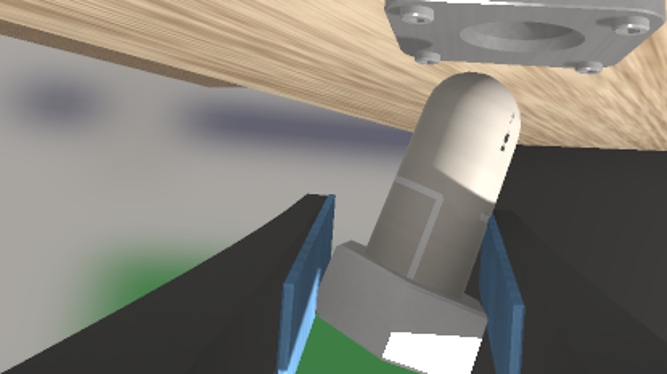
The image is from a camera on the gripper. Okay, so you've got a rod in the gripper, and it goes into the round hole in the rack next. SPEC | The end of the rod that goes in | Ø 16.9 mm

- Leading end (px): (487, 77)
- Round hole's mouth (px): (521, 38)
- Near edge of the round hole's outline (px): (522, 24)
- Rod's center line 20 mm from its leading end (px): (446, 186)
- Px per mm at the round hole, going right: 5.8
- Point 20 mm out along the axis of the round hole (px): (519, 155)
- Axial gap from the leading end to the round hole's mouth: 6.8 mm
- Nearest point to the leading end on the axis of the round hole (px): (520, 76)
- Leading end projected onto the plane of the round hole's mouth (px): (489, 40)
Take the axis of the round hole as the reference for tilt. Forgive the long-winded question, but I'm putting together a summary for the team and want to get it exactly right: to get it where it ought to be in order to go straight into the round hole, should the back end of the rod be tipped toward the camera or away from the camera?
Away
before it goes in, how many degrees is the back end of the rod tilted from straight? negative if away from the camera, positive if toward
+4°
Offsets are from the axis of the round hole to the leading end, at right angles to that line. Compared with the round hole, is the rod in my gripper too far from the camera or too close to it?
It's too far from the camera.
